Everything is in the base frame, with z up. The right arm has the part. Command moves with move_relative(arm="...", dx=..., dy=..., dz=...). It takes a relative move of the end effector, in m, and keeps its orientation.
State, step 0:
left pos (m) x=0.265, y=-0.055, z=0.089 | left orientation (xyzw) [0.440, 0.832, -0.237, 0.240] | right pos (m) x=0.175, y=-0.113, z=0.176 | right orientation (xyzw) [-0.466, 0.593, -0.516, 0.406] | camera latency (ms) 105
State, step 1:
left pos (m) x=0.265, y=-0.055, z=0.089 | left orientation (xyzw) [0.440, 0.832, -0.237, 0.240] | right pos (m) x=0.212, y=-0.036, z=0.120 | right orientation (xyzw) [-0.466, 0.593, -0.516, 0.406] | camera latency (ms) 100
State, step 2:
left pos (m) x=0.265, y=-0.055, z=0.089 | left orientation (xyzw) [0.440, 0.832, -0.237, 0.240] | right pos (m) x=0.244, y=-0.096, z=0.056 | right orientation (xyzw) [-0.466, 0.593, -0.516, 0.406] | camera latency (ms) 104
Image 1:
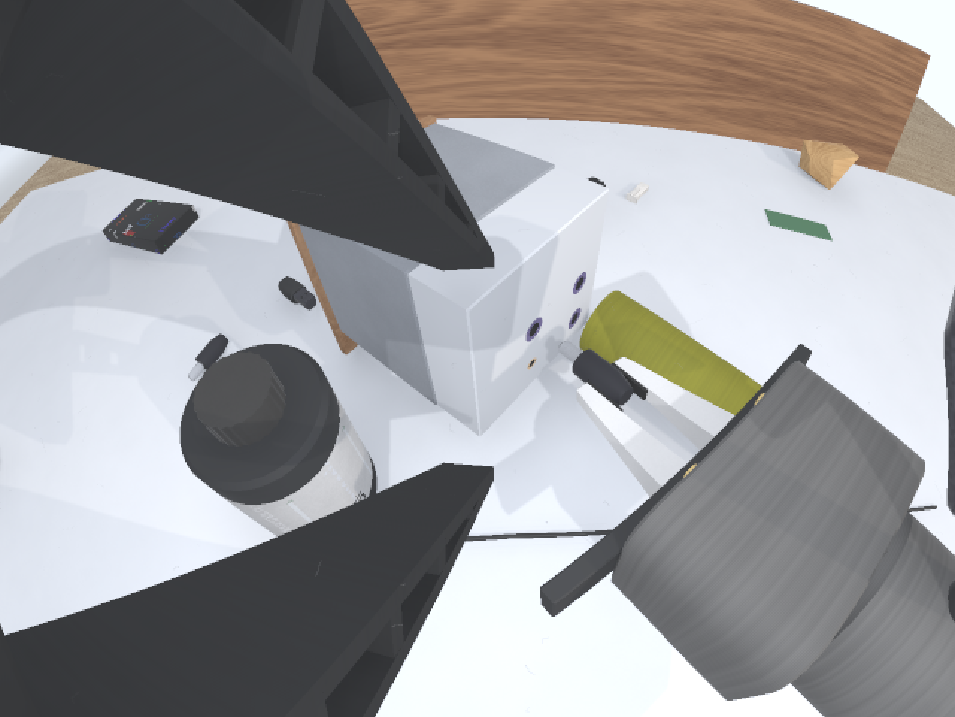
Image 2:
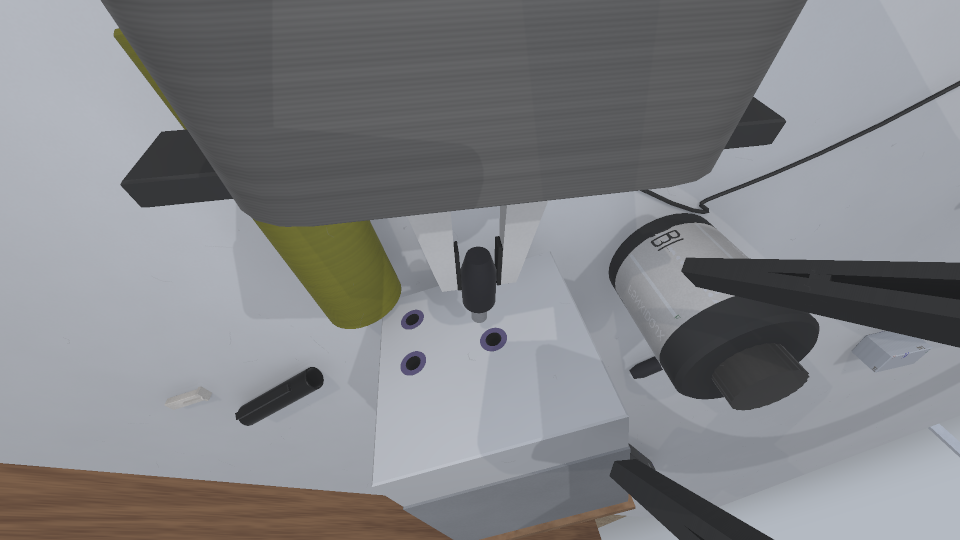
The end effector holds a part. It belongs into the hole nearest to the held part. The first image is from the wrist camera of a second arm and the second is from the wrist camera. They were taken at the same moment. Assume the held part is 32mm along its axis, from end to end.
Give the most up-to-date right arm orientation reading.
[-0.466, 0.593, -0.516, 0.406]
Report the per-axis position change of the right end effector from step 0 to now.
x=0.069, y=0.017, z=-0.120
